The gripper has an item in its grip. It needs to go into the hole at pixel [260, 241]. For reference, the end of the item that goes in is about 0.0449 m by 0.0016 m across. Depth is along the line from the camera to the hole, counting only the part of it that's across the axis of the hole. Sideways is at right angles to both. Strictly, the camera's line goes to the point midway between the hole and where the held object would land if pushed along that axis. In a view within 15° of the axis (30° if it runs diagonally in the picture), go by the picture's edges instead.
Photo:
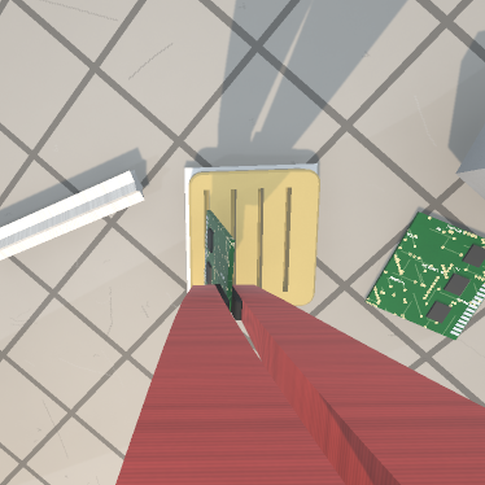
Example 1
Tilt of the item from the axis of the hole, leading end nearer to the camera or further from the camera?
Nearer

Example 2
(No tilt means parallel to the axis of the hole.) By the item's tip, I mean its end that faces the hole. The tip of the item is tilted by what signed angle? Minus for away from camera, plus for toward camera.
+6°

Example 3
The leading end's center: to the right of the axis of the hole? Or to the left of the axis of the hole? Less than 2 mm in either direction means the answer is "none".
Left

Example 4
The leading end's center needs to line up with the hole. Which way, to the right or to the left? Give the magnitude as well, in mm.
Right, 24.0 mm

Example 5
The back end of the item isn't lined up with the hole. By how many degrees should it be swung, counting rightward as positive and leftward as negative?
-4°

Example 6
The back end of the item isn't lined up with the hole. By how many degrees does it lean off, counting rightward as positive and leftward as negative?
+4°
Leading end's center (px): (206, 260)
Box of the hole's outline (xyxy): [256, 188, 263, 291]
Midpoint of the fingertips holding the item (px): (222, 292)
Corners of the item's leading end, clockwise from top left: (206, 210), (210, 210), (206, 307), (203, 307)
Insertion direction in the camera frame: [0.08, -0.20, 0.98]
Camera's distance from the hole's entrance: 16.0 cm
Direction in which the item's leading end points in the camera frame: [-0.04, -0.26, 0.96]
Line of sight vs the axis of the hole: 18°
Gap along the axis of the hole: 3.1 mm
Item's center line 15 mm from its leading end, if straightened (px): (208, 272)
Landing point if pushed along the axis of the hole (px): (206, 258)
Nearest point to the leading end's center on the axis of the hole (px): (261, 243)
